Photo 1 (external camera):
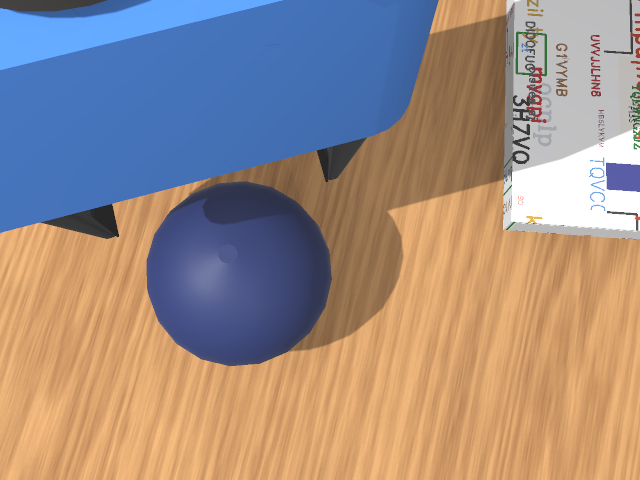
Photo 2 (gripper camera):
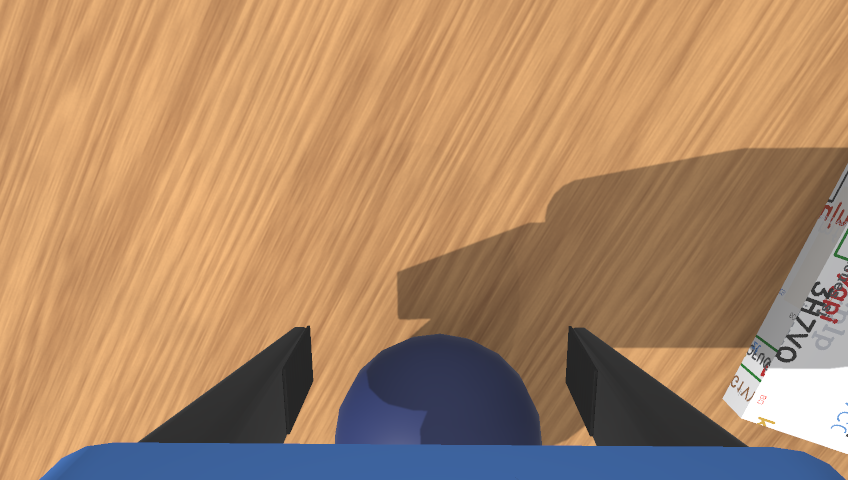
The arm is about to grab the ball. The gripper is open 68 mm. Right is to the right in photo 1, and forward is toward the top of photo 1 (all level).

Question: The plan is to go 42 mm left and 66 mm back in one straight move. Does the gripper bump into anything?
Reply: Yes.
